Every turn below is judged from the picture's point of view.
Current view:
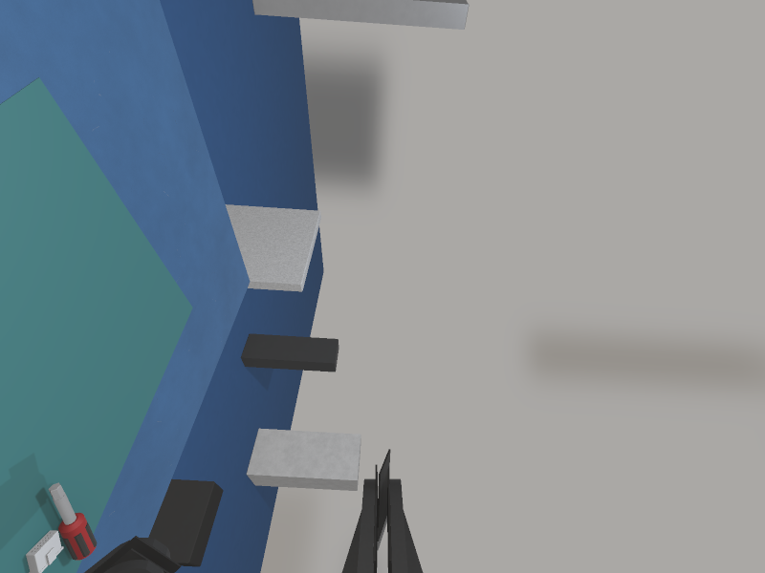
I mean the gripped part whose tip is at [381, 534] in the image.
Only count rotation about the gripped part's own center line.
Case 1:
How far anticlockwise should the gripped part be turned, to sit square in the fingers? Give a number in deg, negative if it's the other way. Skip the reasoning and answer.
17
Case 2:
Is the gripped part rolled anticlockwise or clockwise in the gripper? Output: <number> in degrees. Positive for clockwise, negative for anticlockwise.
17
